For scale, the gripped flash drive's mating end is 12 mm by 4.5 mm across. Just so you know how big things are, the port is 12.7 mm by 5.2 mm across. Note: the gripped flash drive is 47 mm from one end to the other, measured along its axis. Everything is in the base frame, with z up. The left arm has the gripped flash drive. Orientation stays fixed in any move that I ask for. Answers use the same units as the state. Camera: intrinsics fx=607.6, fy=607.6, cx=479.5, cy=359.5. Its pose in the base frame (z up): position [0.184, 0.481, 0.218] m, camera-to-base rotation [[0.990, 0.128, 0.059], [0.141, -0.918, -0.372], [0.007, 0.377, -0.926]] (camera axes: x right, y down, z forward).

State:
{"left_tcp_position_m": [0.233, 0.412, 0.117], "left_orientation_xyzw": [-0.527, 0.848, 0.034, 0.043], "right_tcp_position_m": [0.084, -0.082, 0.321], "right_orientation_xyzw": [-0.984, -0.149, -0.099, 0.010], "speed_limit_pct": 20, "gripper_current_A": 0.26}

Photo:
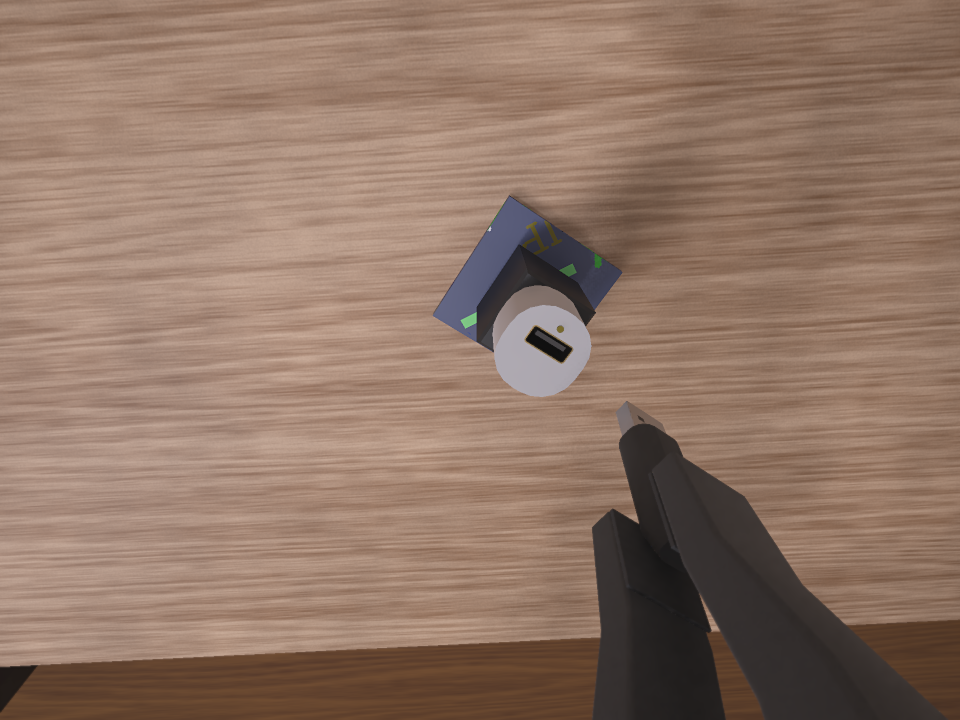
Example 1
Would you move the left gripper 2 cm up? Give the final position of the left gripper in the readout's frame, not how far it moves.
[0.233, 0.412, 0.137]
